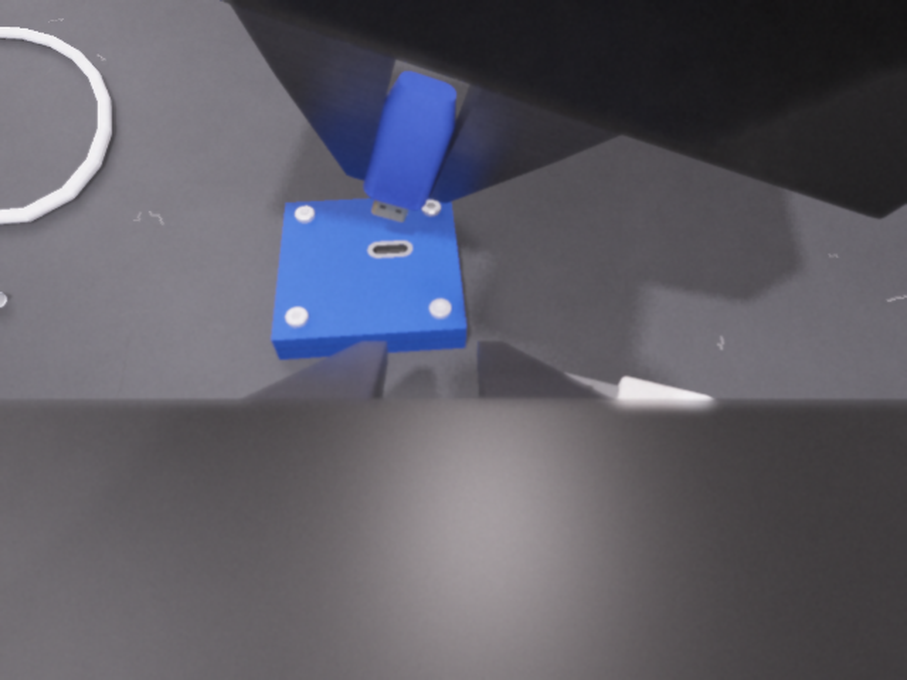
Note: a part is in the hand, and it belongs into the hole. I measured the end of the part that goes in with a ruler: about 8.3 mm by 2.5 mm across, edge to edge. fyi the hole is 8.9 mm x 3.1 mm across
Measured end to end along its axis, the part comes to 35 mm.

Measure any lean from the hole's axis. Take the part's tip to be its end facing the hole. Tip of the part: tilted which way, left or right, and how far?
17° to the left
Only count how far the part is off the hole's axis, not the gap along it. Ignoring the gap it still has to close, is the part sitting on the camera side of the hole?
No
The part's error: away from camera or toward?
Away from the camera.
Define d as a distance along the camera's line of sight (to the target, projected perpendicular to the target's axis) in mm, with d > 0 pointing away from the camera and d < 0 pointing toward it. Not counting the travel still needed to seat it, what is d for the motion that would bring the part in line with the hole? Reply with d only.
-1.0
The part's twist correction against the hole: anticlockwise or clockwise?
The twist correction is anticlockwise.
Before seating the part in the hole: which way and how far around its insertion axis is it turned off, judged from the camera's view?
clockwise 9°
